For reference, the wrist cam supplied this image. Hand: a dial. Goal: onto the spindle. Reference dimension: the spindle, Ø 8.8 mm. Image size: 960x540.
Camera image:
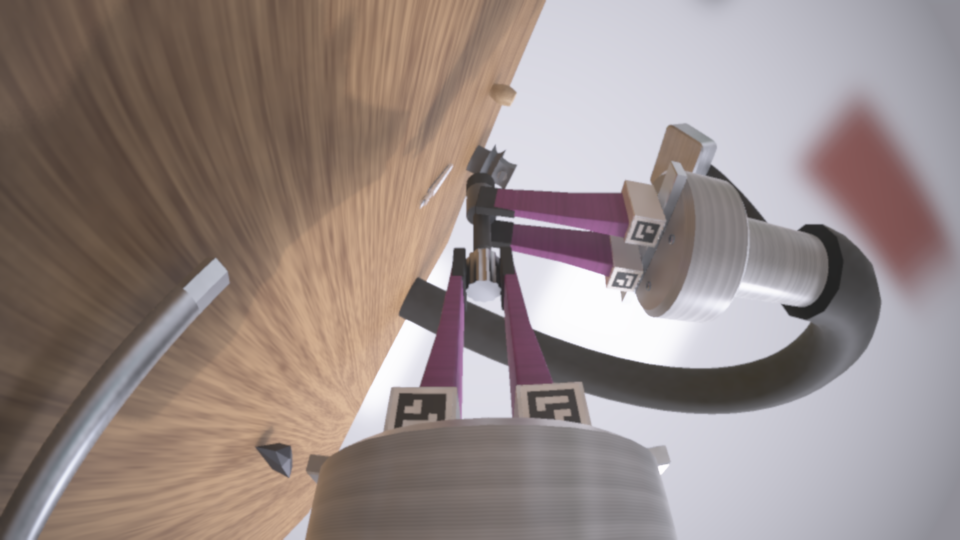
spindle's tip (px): [482, 253]
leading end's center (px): [482, 260]
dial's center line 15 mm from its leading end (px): [483, 287]
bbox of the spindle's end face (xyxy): [475, 248, 489, 257]
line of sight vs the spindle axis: 45°
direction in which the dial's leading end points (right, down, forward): [-0.01, -0.74, 0.67]
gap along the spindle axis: 14.8 mm
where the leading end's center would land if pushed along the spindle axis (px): [482, 236]
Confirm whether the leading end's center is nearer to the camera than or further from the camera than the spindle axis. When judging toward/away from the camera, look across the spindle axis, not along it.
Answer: nearer
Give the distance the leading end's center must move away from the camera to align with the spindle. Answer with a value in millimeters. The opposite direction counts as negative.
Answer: 10.7
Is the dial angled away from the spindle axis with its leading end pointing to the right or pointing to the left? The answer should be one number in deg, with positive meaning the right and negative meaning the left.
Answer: 0
